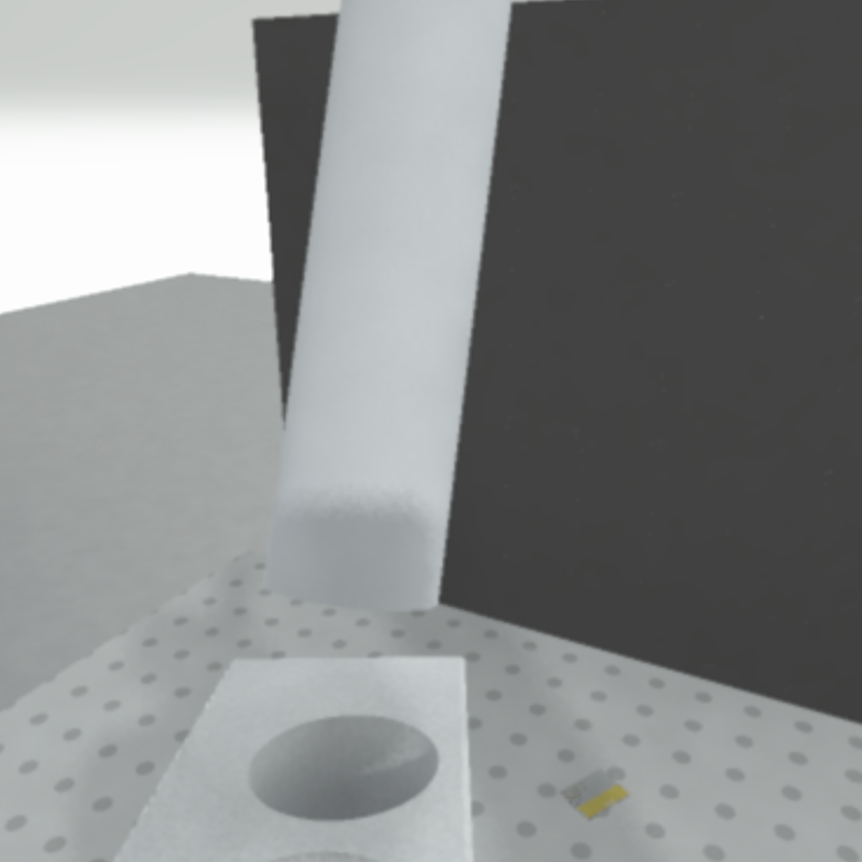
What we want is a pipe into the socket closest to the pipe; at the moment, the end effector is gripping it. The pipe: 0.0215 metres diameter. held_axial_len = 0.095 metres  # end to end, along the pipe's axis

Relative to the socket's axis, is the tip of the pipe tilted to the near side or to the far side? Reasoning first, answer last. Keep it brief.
If it were straight, the pipe would be seen about 70° from end-on
It's seen about 81° from end-on
Its tail end leans 81 - 70 = 11° to the far side, so its tip points to the near side
So: Near side

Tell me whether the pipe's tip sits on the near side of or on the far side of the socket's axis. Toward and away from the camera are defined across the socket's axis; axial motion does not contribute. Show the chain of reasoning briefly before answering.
Tip at (351, 593), socket at (344, 762)
Gap along the axis ≈ 19.7 mm
Pushed straight in, it lands at (356, 741)
Its miss has a component of 20.1 px to the far side
Scale that way ≈ 4.29 px/mm
Offset = 20.1 / 4.29 = 4.7 mm
So: Far side

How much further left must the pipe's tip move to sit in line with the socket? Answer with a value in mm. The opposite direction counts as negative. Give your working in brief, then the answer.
Tip at (351, 593), socket at (344, 762)
Gap along the axis ≈ 19.7 mm
Pushed straight in, it lands at (356, 741)
Its miss has a component of 12.4 px right
Scale that way ≈ 8.09 px/mm
Offset = 12.4 / 8.09 = 1.5 mm
So: +1.5

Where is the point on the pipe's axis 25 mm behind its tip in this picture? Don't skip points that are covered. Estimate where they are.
(377, 393)

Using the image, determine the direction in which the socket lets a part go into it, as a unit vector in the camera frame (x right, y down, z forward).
[0.01, 0.99, 0.17]

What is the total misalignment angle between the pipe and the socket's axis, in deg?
15
